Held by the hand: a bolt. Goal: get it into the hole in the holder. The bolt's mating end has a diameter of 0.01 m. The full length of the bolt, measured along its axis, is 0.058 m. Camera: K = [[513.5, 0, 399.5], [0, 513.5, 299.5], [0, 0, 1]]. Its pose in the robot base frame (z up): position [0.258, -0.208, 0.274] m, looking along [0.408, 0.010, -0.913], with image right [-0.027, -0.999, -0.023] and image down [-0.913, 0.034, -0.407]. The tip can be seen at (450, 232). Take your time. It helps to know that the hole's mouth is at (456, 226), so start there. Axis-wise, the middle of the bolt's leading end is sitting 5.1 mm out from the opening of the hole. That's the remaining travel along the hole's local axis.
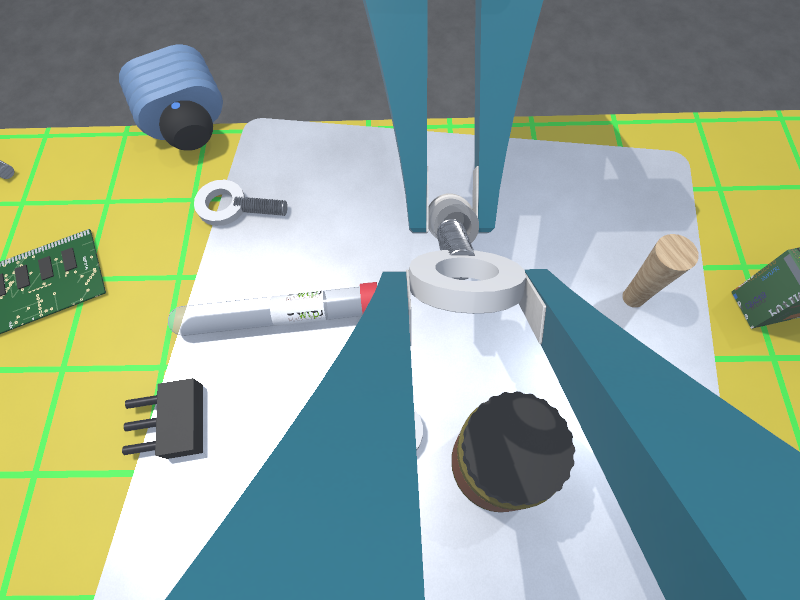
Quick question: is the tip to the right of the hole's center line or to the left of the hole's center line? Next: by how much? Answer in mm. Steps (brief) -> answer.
Tip at (450, 232), hole at (456, 226)
Gap along the axis ≈ 5.1 mm
Pushed straight in, it lands at (449, 230)
Its miss has a component of 7.1 px to the left
Scale that way ≈ 2.82 px/mm
Offset = 7.1 / 2.82 = 2.5 mm
So: 2.5 mm left

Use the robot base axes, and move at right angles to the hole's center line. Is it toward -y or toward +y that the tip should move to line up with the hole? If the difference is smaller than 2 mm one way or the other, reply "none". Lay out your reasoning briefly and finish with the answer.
Move to the right ≈ 2.5 mm, along [-0.03, -1.00, -0.02]
Move toward the bottom of the picture ≈ -1.3 mm, along [-0.77, 0.04, -0.64]
y: 2.5 × -1.0 + -1.3 × 0.04 = -2.6 mm
So: -y

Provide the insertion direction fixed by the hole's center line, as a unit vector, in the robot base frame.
[0.64, 0.00, -0.77]

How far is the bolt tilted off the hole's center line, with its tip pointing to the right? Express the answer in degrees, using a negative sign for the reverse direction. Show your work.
Tip at (450, 232)
50 mm back along its center line: (469, 290)
If it were straight, that would be at (469, 261)
The difference has a component of 1.8 px to the right
At about 3.93 px/mm, that's 1.8 / 3.93 = 0.5 mm
Its back end leans asin(0.5 / 50) = 1° that way, so its tip points to the left
So: -1

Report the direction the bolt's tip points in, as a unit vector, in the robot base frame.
[0.75, 0.00, -0.66]

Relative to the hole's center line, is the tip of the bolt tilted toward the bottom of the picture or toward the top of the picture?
Up

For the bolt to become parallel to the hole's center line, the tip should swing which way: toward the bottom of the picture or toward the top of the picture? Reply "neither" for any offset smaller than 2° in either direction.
Down

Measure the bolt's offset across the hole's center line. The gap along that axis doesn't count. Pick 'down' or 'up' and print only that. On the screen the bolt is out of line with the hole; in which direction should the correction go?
up

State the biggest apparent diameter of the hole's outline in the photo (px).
30

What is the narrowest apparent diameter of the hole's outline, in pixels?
29

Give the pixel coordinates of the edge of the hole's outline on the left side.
(441, 226)

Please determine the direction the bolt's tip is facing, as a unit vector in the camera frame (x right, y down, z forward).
[-0.01, -0.42, 0.91]

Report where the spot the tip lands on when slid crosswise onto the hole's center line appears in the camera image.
(458, 228)
